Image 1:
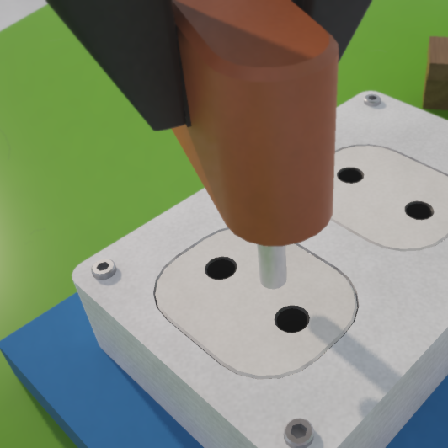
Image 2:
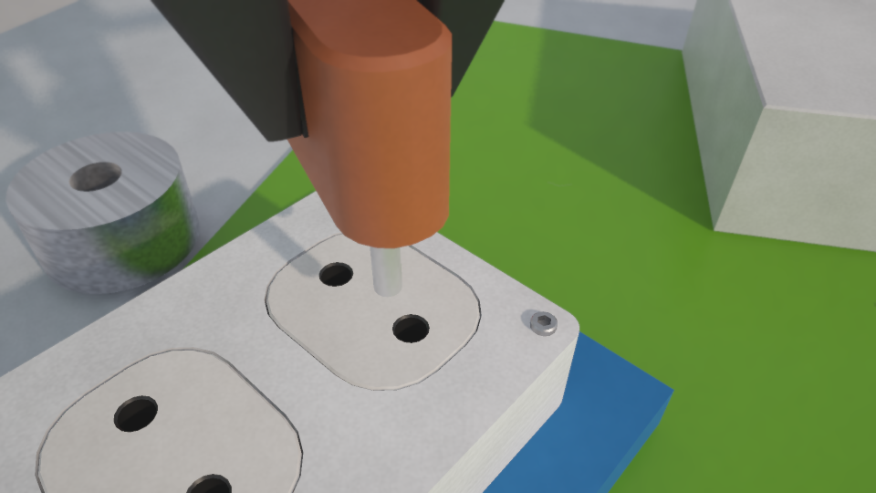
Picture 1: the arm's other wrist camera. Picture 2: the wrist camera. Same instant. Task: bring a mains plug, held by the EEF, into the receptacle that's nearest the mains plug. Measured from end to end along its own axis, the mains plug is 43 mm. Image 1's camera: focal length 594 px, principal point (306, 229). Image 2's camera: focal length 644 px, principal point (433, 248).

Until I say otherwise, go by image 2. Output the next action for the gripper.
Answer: Roll the mains plug 22.1° counterclockwise, as seen from its top. Then push it straight in.

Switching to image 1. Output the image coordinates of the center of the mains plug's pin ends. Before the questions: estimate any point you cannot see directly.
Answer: (251, 244)

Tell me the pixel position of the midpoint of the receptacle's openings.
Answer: (254, 292)

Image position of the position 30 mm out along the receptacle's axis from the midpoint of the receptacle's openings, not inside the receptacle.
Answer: (240, 160)

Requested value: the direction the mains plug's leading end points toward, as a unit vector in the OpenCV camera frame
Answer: [0.00, 0.74, 0.68]

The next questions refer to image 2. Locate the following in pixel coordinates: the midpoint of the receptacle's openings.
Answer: (372, 300)

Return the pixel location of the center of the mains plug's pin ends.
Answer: (365, 250)

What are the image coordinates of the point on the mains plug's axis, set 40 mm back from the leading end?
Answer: (341, 9)

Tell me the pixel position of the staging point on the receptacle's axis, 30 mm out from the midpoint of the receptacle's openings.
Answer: (359, 160)

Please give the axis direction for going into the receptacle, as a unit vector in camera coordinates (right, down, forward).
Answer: [-0.01, 0.73, 0.68]

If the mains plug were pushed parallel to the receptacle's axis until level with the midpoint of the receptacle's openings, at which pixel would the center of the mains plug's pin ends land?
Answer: (370, 300)

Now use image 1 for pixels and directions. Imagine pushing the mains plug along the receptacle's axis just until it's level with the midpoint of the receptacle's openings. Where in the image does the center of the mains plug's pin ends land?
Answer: (256, 291)
